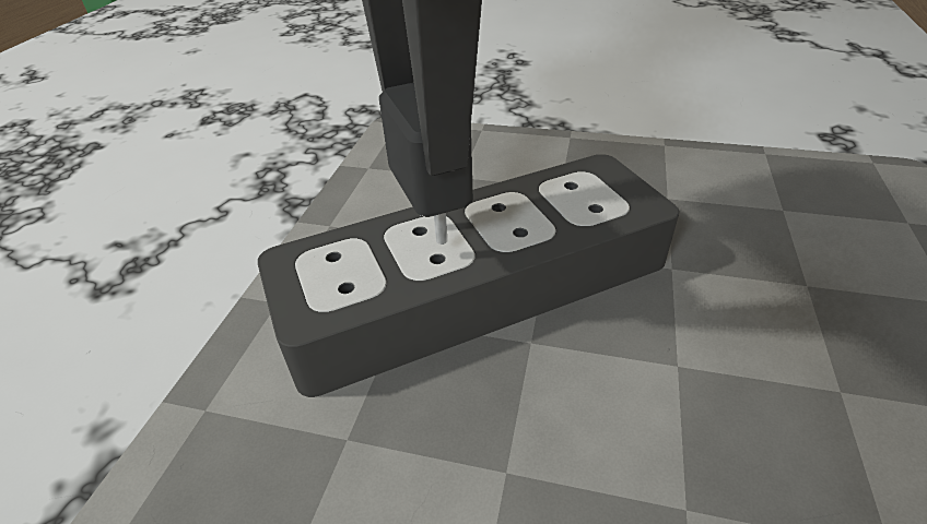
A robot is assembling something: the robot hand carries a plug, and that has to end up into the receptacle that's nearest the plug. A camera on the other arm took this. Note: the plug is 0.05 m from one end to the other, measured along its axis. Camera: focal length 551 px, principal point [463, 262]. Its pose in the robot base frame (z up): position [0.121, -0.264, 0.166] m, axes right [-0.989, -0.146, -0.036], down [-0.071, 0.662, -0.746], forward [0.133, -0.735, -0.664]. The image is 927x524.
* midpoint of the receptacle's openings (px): [428, 244]
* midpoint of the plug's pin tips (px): [433, 227]
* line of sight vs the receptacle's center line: 50°
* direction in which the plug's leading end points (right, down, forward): [0.04, 0.75, 0.66]
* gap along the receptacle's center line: 8 mm
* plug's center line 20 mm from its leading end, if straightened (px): [429, 183]
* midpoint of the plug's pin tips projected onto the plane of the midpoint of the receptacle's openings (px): [434, 242]
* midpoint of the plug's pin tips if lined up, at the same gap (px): [426, 229]

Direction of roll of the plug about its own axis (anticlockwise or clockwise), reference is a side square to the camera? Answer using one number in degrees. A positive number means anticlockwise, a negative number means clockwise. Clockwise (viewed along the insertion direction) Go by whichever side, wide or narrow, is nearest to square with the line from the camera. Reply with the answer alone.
17

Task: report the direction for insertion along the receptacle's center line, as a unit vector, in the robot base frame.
[0.00, 0.00, -1.00]

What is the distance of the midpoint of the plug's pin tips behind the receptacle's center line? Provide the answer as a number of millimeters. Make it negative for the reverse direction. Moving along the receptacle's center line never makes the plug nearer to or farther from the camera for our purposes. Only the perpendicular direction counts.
1

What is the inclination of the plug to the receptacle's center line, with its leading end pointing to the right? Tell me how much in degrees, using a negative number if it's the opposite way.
0

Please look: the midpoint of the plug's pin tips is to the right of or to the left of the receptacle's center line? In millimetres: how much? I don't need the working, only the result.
right, 2 mm

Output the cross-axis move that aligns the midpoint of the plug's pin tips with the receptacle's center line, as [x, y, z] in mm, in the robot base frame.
[2.2, 1.4, 0.0]

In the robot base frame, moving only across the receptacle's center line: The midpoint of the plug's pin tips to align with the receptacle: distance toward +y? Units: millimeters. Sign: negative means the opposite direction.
1
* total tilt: 0°
